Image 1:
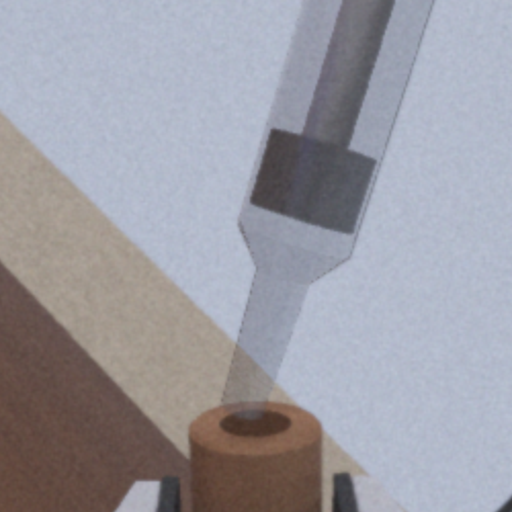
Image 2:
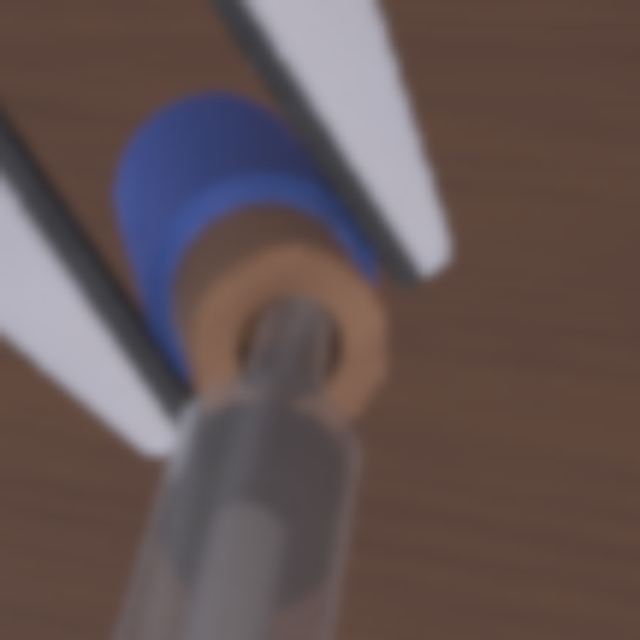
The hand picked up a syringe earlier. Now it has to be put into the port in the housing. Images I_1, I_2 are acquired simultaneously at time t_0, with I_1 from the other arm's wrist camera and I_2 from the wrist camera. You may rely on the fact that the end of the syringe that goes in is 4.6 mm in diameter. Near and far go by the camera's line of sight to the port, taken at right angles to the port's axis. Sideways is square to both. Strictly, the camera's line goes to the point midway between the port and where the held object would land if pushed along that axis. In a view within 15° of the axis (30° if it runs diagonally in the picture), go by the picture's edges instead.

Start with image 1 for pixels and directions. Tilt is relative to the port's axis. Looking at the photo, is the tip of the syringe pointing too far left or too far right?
It's pointing too far left.
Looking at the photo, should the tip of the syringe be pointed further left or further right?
It should be pointed further right.
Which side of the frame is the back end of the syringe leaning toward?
Right
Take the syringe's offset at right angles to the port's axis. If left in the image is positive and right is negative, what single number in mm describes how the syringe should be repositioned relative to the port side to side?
-1.2 mm
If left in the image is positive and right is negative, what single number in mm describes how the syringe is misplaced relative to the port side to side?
+1.2 mm
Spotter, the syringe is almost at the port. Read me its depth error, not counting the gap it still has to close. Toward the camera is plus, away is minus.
+1.6 mm
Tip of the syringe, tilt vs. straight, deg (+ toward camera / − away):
3°
